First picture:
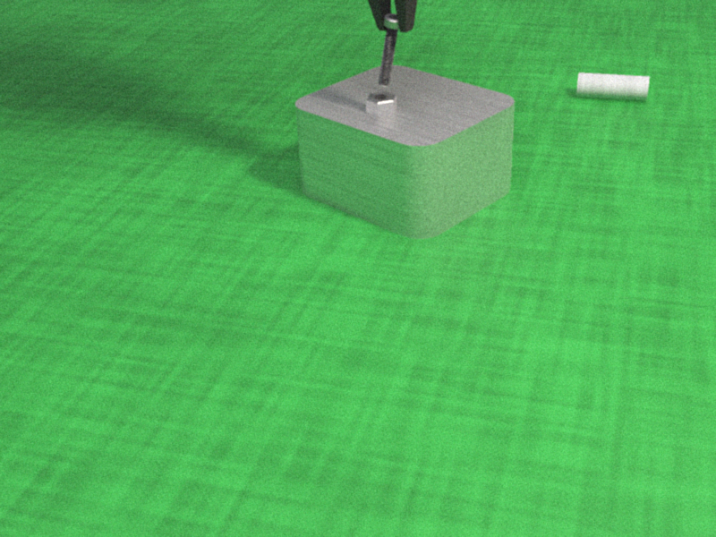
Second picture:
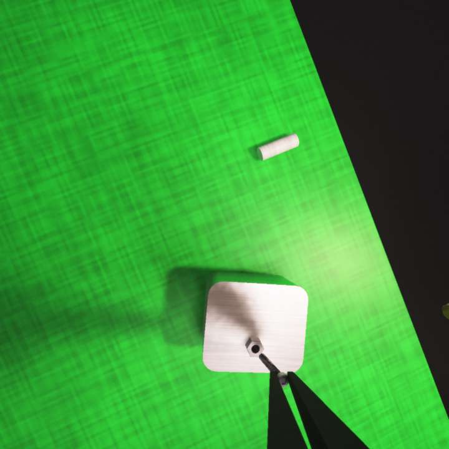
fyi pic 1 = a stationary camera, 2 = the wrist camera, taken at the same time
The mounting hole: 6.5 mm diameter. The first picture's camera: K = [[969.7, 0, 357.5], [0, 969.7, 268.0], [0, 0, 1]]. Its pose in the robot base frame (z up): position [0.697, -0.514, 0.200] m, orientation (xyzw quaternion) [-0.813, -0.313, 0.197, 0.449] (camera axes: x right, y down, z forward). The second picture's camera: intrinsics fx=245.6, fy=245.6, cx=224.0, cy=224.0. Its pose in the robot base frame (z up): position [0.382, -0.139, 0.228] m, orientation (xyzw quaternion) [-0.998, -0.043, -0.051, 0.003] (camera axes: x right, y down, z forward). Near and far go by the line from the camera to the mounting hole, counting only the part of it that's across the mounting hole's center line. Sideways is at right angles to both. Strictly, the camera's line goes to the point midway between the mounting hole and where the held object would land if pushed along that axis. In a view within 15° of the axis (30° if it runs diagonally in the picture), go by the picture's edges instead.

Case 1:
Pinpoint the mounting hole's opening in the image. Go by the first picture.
(381, 96)
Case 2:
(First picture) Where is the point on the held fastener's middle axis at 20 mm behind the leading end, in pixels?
(390, 40)
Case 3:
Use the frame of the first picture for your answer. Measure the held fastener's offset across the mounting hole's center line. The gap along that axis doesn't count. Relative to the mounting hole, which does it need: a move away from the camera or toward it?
away
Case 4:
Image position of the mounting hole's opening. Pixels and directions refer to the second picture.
(255, 349)
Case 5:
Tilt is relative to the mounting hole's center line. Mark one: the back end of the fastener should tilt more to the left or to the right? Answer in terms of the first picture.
left
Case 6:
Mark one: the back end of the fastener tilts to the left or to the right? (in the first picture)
right
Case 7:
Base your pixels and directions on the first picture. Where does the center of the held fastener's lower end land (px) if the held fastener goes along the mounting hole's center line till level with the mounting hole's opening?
(384, 99)
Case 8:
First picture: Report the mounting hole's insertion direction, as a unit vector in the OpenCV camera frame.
[0.04, 0.85, 0.52]
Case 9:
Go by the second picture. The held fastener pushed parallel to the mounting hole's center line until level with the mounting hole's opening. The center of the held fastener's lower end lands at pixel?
(259, 351)
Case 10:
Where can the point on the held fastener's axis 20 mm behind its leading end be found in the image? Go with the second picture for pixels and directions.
(275, 372)
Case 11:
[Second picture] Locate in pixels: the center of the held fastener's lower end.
(261, 356)
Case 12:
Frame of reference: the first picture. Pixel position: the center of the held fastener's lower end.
(383, 84)
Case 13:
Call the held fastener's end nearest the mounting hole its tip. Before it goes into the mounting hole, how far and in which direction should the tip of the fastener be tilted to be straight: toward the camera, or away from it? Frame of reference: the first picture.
7° toward the camera
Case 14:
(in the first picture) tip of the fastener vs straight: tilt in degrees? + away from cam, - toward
+7°
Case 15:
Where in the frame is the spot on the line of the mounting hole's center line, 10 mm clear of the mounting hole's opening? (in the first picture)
(380, 74)
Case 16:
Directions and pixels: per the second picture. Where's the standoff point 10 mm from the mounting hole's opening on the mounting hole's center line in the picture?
(258, 356)
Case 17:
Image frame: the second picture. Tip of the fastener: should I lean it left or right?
Right.
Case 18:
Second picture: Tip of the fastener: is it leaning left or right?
Left.
